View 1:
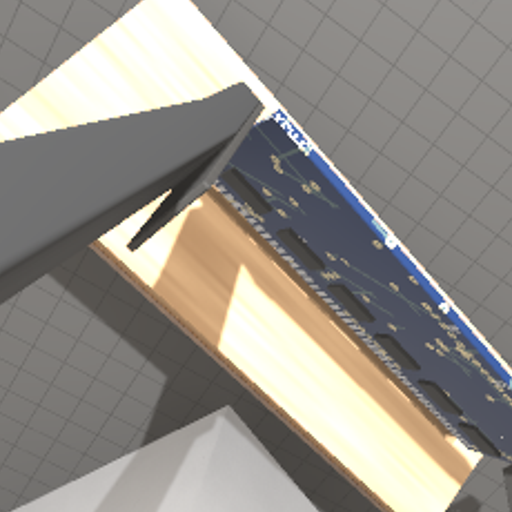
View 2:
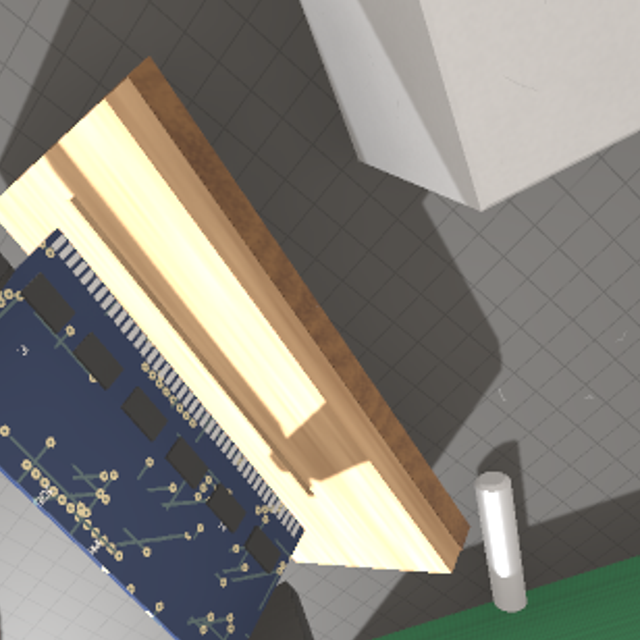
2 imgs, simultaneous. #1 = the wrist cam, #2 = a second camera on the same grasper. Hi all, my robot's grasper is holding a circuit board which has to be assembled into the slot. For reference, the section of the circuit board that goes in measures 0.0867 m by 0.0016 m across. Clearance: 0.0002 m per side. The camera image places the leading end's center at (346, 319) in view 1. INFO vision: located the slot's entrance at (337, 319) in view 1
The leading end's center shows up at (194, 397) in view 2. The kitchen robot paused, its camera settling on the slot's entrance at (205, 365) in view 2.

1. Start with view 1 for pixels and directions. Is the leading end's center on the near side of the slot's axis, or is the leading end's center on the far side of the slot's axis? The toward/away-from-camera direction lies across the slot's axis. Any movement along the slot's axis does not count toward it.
near side
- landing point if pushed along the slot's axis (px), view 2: (212, 369)
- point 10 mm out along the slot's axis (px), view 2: (182, 397)

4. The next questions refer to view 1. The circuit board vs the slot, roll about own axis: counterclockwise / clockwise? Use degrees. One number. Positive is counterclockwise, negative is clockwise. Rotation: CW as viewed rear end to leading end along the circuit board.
0
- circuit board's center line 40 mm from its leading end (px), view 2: (87, 548)

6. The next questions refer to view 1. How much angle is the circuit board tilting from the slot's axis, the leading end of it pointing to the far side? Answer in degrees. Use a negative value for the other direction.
-1
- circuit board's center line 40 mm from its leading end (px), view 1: (462, 328)
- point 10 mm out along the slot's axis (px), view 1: (358, 321)
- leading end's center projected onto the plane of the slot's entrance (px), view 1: (329, 318)
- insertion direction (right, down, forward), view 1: [-0.51, 0.01, 0.86]
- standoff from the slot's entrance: 8.4 mm

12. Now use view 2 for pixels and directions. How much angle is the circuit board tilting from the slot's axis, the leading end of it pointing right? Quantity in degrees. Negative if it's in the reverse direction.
1
